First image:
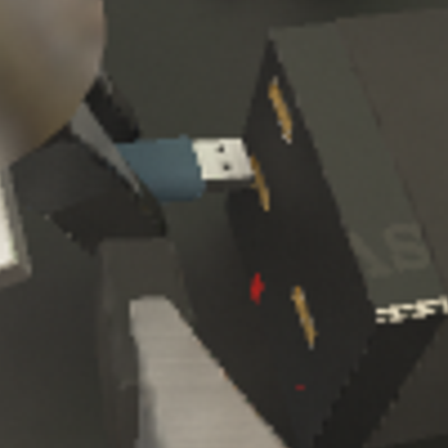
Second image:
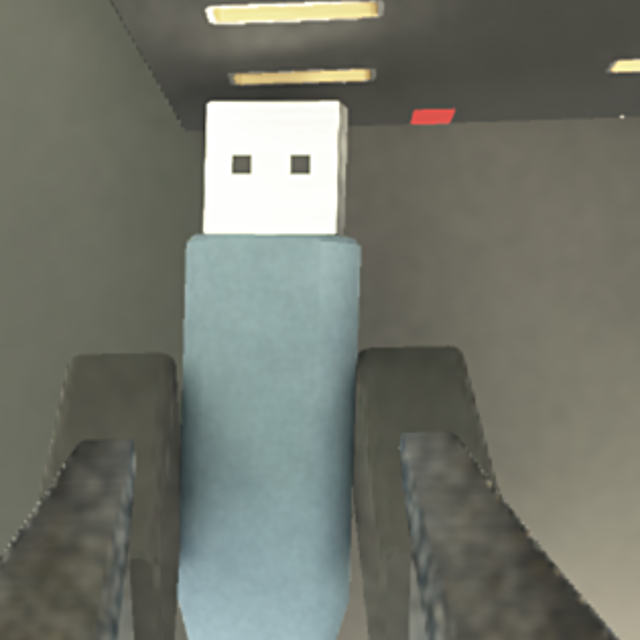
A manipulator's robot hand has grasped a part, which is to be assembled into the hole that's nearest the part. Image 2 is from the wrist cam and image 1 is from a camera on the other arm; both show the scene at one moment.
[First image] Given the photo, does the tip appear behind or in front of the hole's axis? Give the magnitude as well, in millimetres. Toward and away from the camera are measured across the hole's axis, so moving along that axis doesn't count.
in front, 3.1 mm
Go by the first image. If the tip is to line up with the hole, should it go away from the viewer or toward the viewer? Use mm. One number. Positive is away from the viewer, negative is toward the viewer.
3.1
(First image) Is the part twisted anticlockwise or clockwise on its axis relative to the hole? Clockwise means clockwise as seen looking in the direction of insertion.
anticlockwise
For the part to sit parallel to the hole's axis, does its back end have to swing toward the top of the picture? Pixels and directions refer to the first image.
no
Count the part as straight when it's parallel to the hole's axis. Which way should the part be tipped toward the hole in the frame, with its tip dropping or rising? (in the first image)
rising
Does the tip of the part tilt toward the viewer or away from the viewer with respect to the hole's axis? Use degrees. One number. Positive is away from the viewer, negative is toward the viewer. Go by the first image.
-2
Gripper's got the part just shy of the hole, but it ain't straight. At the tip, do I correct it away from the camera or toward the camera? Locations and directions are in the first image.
Away
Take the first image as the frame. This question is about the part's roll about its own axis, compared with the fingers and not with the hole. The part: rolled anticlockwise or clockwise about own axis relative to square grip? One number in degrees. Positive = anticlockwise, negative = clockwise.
12
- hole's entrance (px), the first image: (259, 181)
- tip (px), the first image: (246, 162)
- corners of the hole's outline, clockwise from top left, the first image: (253, 152), (269, 198), (265, 210), (249, 165)
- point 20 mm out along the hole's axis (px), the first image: (175, 193)
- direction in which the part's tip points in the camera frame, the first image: [0.99, -0.12, 0.05]
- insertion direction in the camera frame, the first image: [0.98, -0.16, 0.08]
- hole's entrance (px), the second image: (302, 76)
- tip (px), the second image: (277, 103)
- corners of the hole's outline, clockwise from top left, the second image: (232, 74), (371, 69), (370, 79), (235, 84)
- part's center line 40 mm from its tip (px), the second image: (264, 549)
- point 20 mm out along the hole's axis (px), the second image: (307, 294)
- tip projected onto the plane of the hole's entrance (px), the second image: (277, 67)
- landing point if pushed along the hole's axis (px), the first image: (260, 160)
